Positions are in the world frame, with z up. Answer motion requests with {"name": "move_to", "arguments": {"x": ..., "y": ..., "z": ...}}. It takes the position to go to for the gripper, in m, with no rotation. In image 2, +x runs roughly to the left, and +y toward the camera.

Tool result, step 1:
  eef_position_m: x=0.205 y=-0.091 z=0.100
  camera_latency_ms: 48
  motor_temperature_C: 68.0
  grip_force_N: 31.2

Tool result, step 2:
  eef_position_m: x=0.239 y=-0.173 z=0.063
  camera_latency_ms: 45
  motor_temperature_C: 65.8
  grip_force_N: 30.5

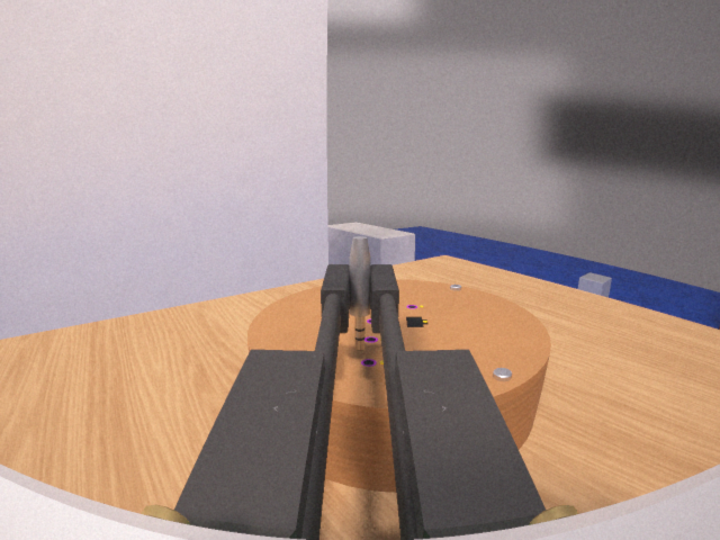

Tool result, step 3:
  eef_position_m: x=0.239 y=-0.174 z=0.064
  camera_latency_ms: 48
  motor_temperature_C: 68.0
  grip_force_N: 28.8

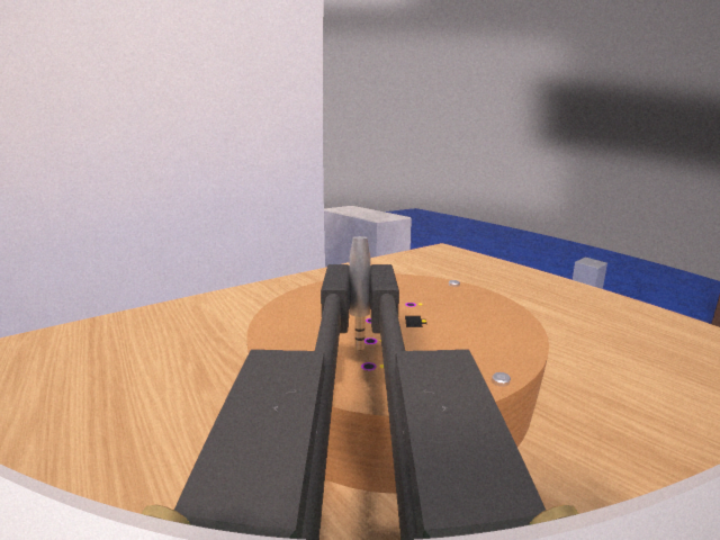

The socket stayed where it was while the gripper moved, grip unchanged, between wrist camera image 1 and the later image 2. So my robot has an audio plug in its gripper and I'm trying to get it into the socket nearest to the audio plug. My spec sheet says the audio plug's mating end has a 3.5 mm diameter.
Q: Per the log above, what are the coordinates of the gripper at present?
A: x=0.239 y=-0.174 z=0.064
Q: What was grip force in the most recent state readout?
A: 28.8 N
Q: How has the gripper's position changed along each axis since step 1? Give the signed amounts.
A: x=0.034 y=-0.083 z=-0.036
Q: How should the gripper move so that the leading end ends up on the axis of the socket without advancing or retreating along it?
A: {"name": "move_to", "arguments": {"x": 0.236, "y": -0.170, "z": 0.064}}
